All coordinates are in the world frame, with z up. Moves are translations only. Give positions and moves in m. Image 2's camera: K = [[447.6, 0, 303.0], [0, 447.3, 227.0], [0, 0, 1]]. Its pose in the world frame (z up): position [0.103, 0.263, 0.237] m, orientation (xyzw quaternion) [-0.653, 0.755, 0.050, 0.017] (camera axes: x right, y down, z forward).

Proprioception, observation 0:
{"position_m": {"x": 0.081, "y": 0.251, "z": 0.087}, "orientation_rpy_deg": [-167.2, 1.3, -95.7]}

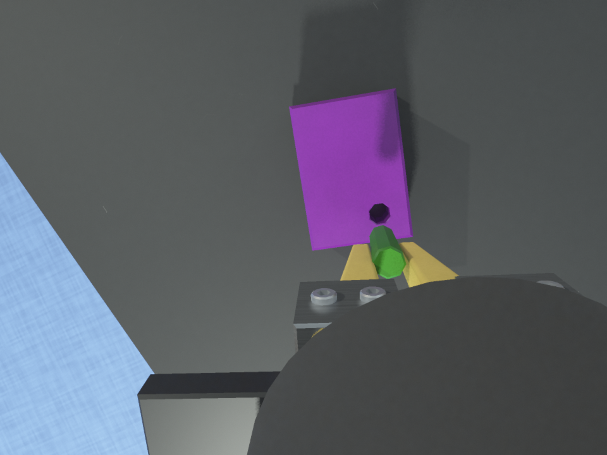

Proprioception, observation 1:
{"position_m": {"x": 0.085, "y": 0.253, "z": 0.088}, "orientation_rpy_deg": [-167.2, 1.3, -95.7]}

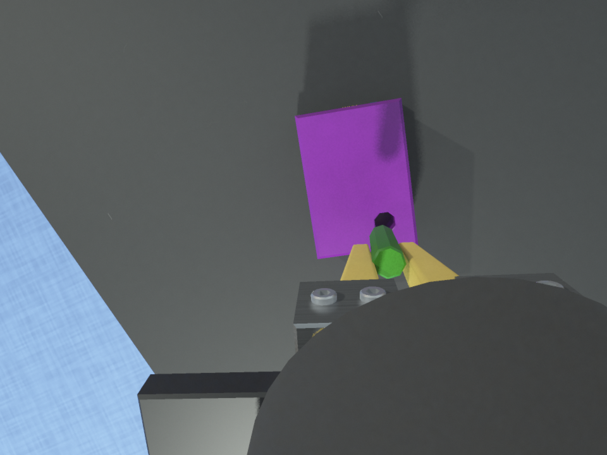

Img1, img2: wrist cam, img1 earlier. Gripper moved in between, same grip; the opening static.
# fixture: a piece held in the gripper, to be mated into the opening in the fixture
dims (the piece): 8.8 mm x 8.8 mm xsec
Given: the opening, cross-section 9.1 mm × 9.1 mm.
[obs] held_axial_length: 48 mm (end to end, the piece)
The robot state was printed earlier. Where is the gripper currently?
{"x": 0.085, "y": 0.253, "z": 0.088}
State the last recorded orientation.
[-167.2, 1.3, -95.7]
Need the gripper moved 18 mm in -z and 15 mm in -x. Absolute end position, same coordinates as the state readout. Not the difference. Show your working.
Now at {"x": 0.085, "y": 0.253, "z": 0.088}
Move by {"x": -0.015, "y": 0.000, "z": -0.018}
x: 0.085 - 0.015 = 0.070
y: 0.253 + 0.000 = 0.253
z: 0.088 - 0.018 = 0.070
So: {"x": 0.070, "y": 0.253, "z": 0.070}
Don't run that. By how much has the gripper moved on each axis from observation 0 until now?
{"x": 0.004, "y": 0.002, "z": 0.001}
